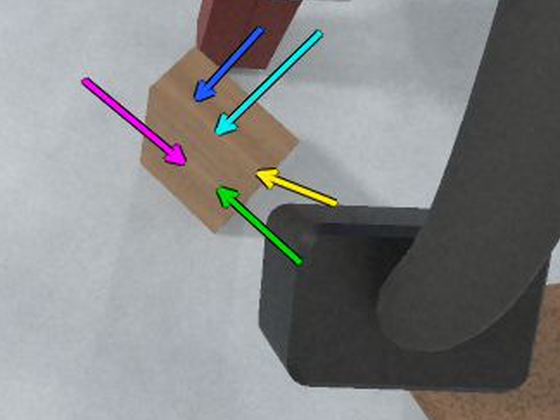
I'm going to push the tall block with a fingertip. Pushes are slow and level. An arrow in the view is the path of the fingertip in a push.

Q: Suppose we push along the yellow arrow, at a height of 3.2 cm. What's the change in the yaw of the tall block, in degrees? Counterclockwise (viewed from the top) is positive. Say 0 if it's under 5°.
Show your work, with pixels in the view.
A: The push goes from [334, 203] to [259, 173].
In the view, it goes mostly left.
The center of mass is at [206, 153].
The push's line passes through the center of mass.
Pushing left, through the center of mass, slides it with almost no turn.
Answer: 0
